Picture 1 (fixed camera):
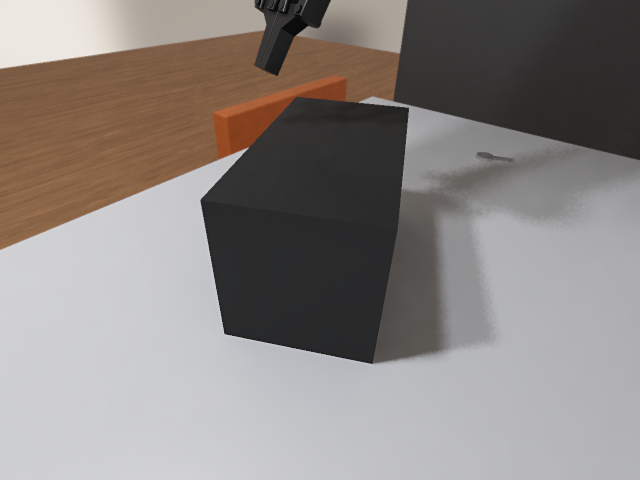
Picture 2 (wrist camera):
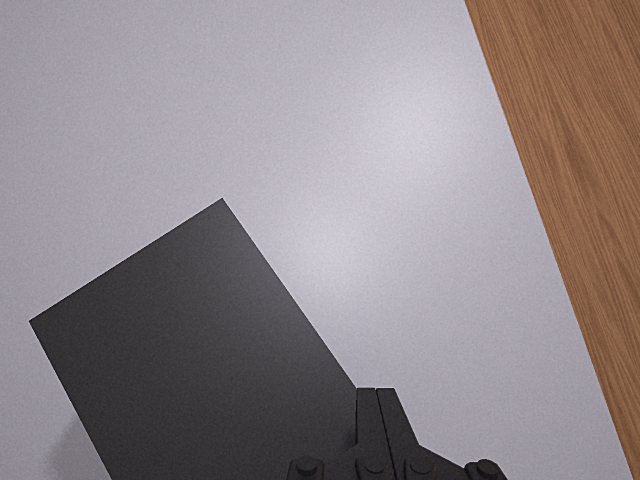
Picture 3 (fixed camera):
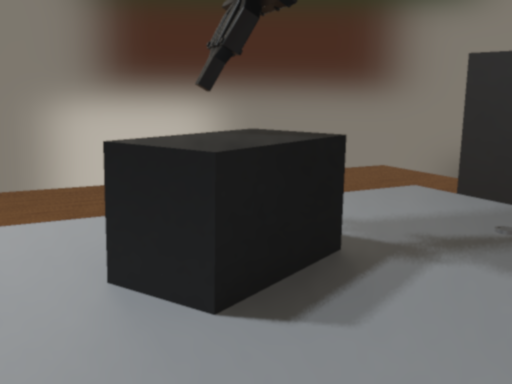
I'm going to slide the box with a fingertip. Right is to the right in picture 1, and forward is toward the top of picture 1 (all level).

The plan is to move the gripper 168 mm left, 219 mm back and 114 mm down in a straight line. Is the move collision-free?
Yes.
